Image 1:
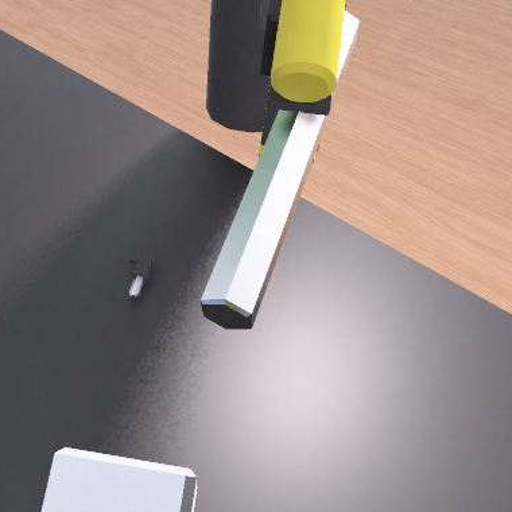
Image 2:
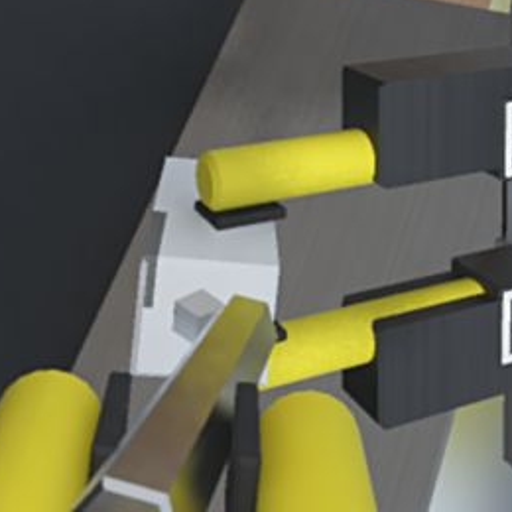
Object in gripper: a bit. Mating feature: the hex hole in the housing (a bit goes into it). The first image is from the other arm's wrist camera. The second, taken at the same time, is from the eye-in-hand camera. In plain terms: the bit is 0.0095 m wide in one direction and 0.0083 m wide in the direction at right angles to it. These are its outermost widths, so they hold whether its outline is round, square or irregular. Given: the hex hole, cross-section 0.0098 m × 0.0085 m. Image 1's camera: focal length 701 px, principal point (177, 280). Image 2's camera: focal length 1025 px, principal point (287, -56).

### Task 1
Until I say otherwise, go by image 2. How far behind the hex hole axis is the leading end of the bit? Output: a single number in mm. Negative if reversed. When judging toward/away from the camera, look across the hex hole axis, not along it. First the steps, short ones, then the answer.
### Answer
Image 2: tip at (244, 327), hex hole at (199, 317)
Image 1: tip at (225, 317), hex hole at (139, 467)
Let g be the gap along the axis, d the offset away from image 2's camera, and s the offset to the right in image 2
s ≈ 6.8 mm
In image 2 it looks 0.9 mm out along the axis: 0.4 g + 0.92 d - 0.04 s = 0.9
In image 1 it looks 24.6 mm out along the axis: 1.0 g + 0.09 s = 24.6
Solving: g = 24.0 mm, d = -9.2 mm
Answer: -9.2
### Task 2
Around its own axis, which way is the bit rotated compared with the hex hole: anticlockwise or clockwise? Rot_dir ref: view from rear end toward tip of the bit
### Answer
Anticlockwise
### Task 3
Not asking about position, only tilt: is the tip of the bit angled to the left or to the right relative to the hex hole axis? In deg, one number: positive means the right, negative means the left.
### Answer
8
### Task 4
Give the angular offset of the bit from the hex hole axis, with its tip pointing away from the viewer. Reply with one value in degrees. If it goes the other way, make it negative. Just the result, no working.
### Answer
12
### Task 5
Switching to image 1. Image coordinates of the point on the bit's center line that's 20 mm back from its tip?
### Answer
(263, 218)
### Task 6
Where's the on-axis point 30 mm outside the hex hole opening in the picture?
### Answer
(172, 286)
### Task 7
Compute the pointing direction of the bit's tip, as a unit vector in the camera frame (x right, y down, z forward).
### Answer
[-0.36, 0.81, -0.46]
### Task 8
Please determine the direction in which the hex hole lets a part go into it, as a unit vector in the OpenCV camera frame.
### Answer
[-0.17, 0.92, -0.35]
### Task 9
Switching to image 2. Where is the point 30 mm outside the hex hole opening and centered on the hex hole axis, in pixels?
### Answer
(191, 413)
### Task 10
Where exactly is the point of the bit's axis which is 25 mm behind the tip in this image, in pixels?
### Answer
(217, 375)
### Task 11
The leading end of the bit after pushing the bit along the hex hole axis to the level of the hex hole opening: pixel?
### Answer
(243, 263)
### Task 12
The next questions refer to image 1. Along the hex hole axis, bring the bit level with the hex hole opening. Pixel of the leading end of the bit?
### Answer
(201, 474)
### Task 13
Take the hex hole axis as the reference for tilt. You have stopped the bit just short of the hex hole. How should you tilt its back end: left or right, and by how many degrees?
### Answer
Left, 12°
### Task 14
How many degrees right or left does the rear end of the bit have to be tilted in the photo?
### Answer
12° left.
